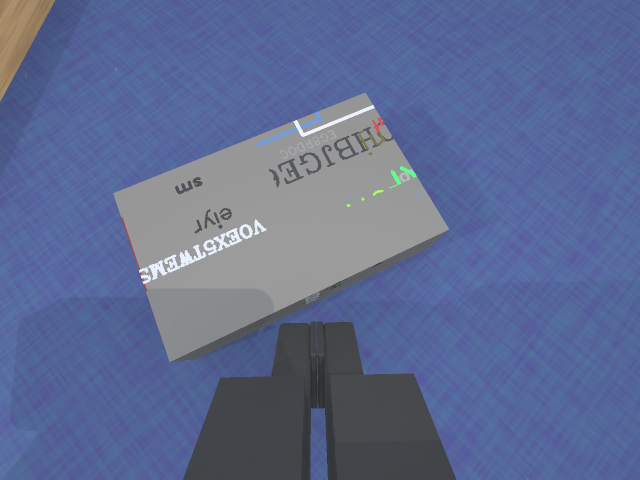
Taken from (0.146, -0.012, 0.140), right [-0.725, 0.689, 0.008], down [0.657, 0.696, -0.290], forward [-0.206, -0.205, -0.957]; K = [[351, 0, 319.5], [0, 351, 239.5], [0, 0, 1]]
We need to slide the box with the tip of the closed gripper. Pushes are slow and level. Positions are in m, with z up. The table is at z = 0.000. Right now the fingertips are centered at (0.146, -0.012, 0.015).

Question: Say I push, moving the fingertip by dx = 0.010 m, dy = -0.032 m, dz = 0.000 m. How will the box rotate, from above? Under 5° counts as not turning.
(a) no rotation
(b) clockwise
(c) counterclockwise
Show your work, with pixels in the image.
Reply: The push goes from (316, 345) to (235, 297).
In the image, it goes mostly left.
The center of mass is at (282, 223).
The push's line passes below the center of mass.
Pushing left, below the center of mass, turns it clockwise.
Answer: b

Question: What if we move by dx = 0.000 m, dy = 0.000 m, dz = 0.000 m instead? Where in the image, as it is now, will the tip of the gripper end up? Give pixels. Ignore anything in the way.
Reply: (316, 345)

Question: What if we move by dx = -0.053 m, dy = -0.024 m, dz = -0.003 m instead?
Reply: (373, 204)

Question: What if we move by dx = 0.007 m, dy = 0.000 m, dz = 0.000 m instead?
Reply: (302, 359)
